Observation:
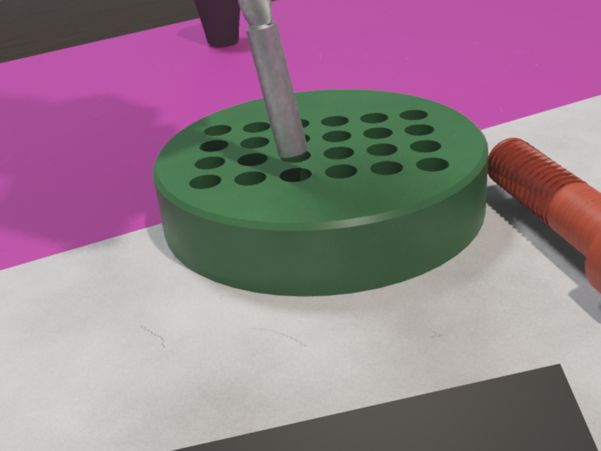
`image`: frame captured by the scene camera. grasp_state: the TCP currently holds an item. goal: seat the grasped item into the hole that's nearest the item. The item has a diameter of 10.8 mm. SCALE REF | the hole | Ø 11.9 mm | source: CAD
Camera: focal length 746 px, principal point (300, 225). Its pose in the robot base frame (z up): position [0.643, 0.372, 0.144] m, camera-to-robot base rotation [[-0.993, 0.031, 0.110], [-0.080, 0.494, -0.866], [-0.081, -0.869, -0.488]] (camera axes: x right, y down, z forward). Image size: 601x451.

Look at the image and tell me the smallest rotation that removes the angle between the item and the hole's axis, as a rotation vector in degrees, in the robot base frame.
[-5, -9, 0]

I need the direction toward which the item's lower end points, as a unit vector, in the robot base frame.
[-0.16, 0.08, -0.98]

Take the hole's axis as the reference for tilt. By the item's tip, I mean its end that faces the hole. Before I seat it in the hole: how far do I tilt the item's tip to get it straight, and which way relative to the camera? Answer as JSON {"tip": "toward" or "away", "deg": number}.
{"tip": "away", "deg": 6}

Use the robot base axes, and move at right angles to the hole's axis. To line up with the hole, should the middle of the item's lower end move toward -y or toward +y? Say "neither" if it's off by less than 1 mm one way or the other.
neither

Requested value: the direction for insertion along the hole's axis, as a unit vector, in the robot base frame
[0.00, 0.00, -1.00]
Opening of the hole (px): (295, 174)
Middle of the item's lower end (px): (293, 154)
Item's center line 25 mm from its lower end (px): (276, 87)
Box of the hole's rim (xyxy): [279, 167, 311, 182]
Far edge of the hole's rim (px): (294, 168)
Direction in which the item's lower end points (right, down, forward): [0.23, 0.89, 0.39]
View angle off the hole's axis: 65 degrees
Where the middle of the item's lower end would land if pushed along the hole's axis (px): (295, 175)
